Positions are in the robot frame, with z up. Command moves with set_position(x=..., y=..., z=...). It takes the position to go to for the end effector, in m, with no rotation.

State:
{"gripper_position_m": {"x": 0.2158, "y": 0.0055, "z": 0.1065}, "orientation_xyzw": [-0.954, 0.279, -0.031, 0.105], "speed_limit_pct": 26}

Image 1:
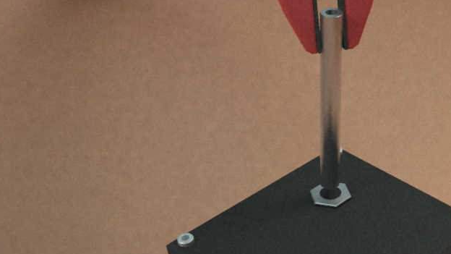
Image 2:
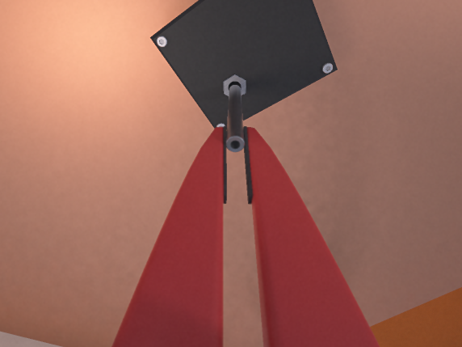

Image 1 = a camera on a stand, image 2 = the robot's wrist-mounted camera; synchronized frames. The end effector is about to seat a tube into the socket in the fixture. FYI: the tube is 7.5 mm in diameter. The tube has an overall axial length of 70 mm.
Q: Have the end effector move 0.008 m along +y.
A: set_position(x=0.2158, y=0.0135, z=0.1065)
